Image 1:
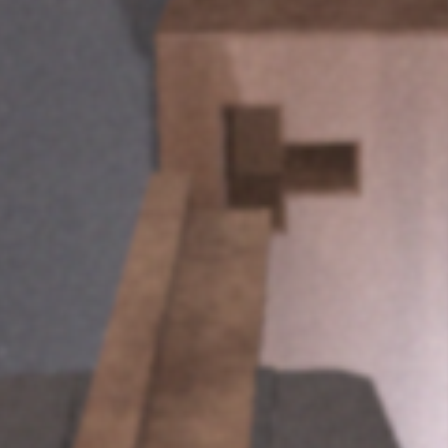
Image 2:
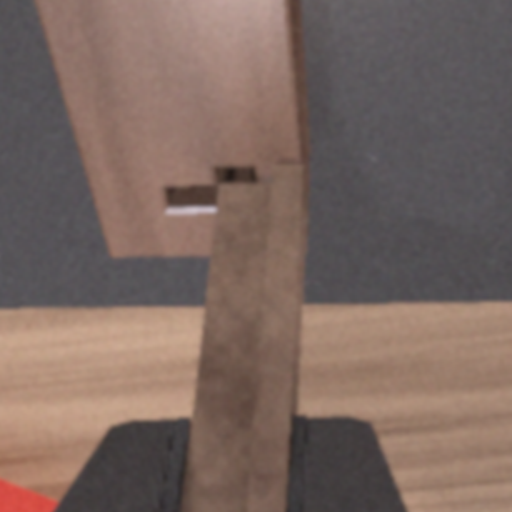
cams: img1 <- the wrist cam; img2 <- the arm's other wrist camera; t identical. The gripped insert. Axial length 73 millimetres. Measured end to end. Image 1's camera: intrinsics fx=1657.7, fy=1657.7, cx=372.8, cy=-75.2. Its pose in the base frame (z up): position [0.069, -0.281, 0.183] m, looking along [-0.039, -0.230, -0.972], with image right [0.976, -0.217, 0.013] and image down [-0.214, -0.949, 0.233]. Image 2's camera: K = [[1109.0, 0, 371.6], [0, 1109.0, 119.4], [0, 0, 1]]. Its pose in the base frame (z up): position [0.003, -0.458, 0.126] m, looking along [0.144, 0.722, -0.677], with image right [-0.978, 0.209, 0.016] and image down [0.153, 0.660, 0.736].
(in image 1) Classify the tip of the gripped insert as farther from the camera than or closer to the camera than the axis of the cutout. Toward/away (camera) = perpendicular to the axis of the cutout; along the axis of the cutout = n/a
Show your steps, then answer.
Image 1: tip at (212, 226), cutout at (290, 169)
Image 2: tip at (263, 189), cutout at (211, 199)
Let g be the gap along the axis, d the offset away from image 1's camera, and s the offset to the right in image 1
s ≈ -6.9 mm
In image 1 it looks 6.3 mm out along the axis: 0.37 g + 0.93 d + 0.05 s = 6.3
In image 2 it looks -2.0 mm out along the axis: 0.79 g - 0.62 d = -2.0
Solving: g = 2.3 mm, d = 6.2 mm
Answer: farther
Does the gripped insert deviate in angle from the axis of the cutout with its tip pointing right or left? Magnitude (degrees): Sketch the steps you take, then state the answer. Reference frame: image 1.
Tip at (212, 226)
30 mm back along its center line: (186, 375)
If it were straight, that would be at (182, 376)
The difference has a component of 4.5 px right
At about 12.22 px/mm, that's 4.5 / 12.22 = 0.4 mm
Its back end leans asin(0.4 / 30) = 1° that way, so its tip points left
Answer: left, 1°
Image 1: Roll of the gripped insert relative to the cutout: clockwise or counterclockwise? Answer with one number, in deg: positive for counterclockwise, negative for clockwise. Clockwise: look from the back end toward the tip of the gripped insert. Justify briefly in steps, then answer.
Across its tip, its midline runs from (153, 227) to (270, 225)
Matched to the cutout, that would run from (153, 227) to (270, 225)
So it's rolled about 0°
Answer: 0
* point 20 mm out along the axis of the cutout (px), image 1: (282, 254)
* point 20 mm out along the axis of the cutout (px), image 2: (199, 319)
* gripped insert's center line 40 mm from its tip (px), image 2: (240, 463)
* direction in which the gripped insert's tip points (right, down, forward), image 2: [0.00, -0.74, 0.68]
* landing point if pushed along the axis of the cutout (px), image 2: (263, 176)
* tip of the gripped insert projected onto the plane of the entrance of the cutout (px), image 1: (214, 216)
